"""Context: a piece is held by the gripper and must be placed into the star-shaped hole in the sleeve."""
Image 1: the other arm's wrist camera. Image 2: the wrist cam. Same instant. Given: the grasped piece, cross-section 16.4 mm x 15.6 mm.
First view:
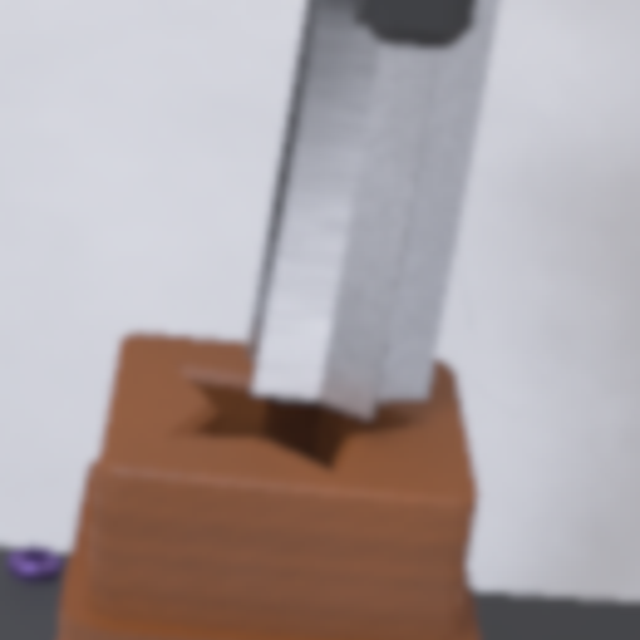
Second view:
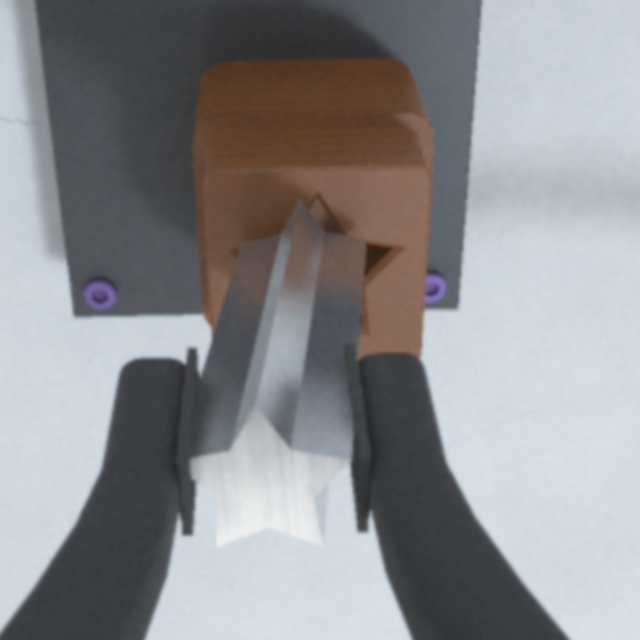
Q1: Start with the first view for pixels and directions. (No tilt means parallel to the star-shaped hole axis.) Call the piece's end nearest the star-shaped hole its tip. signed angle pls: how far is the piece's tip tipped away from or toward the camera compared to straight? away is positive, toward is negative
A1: -6.5°

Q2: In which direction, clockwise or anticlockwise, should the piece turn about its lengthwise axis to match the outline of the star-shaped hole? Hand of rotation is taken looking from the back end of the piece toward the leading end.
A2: Clockwise

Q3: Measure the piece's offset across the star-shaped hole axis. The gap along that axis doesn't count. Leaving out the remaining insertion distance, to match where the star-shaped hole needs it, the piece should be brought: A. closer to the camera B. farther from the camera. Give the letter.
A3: A

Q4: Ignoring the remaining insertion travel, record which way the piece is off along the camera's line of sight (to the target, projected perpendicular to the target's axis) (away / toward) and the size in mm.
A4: Away, 2 mm

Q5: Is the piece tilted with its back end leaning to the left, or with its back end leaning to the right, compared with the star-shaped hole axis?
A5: Right
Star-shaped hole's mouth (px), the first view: (289, 409)
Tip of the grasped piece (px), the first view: (329, 384)
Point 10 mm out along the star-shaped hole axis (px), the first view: (302, 301)
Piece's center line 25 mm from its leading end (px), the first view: (380, 101)
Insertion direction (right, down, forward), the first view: [-0.08, 0.97, 0.24]
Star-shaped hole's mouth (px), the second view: (317, 274)
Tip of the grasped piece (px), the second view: (304, 259)
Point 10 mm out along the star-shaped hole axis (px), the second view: (320, 311)
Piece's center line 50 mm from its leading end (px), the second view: (265, 477)
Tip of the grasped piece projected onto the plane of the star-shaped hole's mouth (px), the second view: (304, 253)
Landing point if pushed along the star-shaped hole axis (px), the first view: (326, 404)
